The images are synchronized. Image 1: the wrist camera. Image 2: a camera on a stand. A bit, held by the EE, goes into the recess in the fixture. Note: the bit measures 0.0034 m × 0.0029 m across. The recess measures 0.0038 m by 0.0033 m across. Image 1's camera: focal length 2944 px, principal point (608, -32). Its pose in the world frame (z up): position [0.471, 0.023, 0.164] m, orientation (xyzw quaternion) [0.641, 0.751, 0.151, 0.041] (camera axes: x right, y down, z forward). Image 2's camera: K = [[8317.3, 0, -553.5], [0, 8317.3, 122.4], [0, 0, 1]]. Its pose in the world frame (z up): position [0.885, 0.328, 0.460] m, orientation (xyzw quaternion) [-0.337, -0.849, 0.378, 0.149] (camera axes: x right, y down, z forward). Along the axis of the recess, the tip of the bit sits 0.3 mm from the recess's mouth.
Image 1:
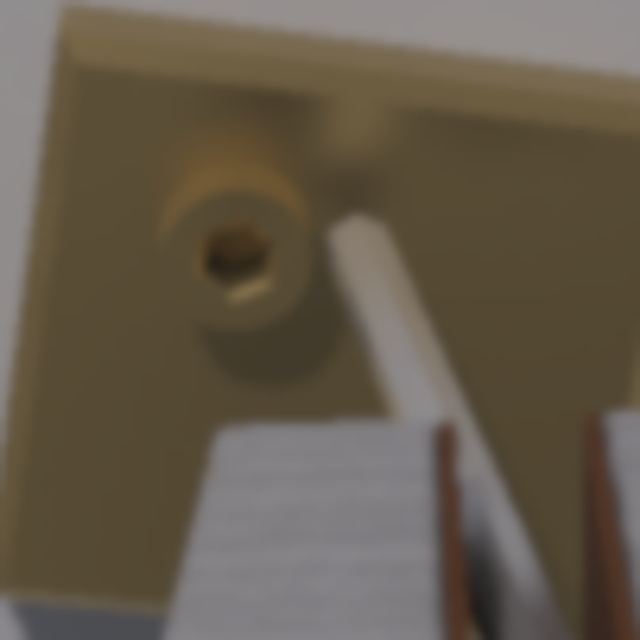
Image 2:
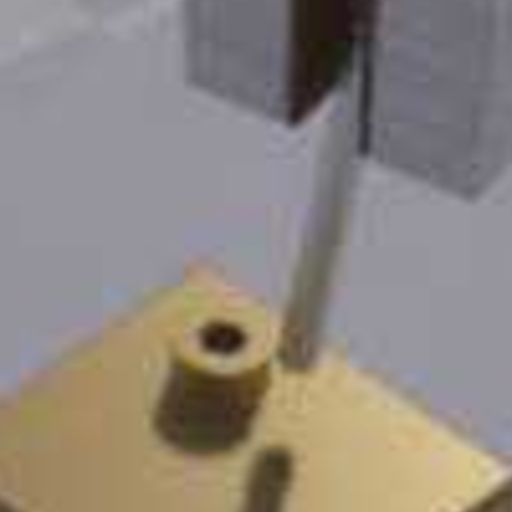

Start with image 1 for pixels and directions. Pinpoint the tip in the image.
(356, 242)

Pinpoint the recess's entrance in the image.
(237, 260)

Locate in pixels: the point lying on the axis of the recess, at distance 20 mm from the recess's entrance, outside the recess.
(242, 427)

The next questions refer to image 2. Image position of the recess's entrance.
(223, 337)

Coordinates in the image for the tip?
(297, 361)

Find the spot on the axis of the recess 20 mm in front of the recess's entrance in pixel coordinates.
(239, 143)

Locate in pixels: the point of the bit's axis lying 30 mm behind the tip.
(356, 98)

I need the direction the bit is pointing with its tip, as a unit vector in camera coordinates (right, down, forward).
[-0.07, 0.67, 0.74]

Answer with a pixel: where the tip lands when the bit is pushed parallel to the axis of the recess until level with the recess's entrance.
(296, 365)

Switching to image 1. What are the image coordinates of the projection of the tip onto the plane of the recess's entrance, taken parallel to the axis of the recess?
(356, 240)

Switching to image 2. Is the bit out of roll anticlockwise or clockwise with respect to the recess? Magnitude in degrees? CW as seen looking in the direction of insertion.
anticlockwise, 10 degrees

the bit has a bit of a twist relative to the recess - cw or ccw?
ccw

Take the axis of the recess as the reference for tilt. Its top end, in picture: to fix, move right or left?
left

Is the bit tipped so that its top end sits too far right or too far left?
right

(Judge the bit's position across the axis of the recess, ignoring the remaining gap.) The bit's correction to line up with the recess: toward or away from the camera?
Away

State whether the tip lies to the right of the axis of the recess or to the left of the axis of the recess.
right

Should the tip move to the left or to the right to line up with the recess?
left

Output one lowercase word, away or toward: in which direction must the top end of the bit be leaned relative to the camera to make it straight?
away

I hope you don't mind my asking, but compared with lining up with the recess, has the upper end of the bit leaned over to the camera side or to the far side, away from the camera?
Camera side

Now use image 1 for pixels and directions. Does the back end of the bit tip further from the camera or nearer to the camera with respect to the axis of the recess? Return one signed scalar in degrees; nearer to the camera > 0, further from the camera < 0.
-3

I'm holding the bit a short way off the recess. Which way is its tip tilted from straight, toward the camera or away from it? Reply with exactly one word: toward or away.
toward

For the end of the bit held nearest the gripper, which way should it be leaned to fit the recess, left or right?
left

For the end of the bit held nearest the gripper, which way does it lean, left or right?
right
